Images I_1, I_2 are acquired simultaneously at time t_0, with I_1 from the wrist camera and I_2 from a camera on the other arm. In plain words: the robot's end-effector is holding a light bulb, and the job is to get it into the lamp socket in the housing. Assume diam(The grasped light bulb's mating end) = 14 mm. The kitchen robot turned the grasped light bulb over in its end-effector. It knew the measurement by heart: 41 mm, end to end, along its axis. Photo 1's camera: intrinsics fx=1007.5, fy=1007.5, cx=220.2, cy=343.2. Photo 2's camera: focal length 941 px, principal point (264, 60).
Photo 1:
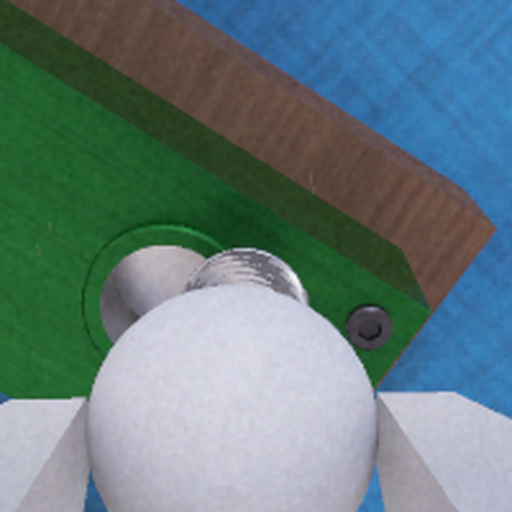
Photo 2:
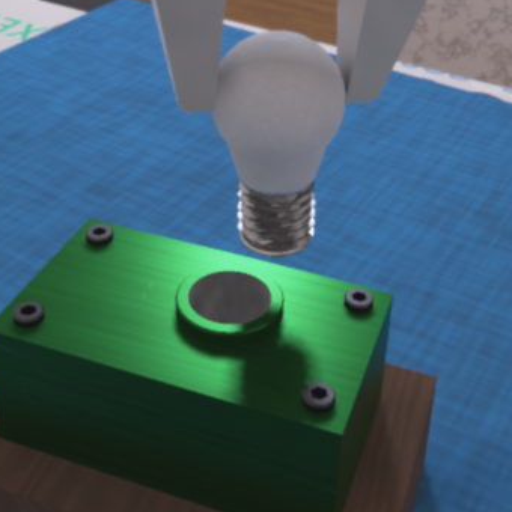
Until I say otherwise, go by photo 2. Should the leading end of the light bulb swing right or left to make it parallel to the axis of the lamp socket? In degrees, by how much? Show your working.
Leading end at (276, 236)
30 mm back along its center line: (277, 92)
If it were straight, that would be at (283, 92)
The difference has a component of 5.7 px left
At about 5.78 px/mm, that's 5.7 / 5.78 = 1.0 mm
Its back end leans asin(1.0 / 30) = 2° that way, so its leading end points right
Answer: Left, 2°
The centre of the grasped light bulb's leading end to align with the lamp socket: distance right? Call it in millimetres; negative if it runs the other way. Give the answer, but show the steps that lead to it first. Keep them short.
Leading end at (276, 236), lamp socket at (229, 296)
Gap along the axis ≈ 9.6 mm
Pushed straight in, it lands at (273, 278)
Its miss has a component of 43.1 px right
Scale that way ≈ 5.33 px/mm
Offset = 43.1 / 5.33 = 8.1 mm
Answer: -8.1
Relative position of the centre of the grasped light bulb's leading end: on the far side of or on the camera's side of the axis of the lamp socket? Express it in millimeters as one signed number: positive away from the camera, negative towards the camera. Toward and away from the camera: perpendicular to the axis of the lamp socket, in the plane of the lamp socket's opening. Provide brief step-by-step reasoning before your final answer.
Photo 2: leading end at (276, 236), lamp socket at (229, 296)
Photo 1: leading end at (244, 307), lamp socket at (166, 308)
Let g be the gap along the axis, d the offset away from photo 2's camera, and s the offset to the right in photo 2
s ≈ 8.1 mm
In photo 2 it looks 11.0 mm out along the axis: 0.78 g + 0.62 d - 0.02 s = 11.0
In photo 1 it looks -1.9 mm out along the axis: 0.35 g - 0.94 d + 0.01 s = -1.9
Solving: g = 9.7 mm, d = 5.7 mm
Answer: 5.7
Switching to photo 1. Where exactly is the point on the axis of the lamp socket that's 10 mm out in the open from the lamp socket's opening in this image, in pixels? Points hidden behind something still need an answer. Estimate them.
(159, 340)
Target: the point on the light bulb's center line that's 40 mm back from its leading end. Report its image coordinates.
(224, 502)
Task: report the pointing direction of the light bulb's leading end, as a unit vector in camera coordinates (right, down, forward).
[0.06, -0.38, 0.92]
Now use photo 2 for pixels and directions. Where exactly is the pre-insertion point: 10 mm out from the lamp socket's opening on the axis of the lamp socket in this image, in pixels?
(231, 251)
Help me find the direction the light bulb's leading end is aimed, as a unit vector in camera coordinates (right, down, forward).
[-0.01, 0.91, 0.42]
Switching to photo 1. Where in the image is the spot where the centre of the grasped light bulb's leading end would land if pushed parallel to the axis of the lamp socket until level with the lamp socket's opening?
(244, 278)
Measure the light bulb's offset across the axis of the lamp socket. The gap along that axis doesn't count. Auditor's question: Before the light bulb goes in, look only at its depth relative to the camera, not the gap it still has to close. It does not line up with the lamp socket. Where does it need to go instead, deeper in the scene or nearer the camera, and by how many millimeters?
Deeper in the scene, 4.8 mm
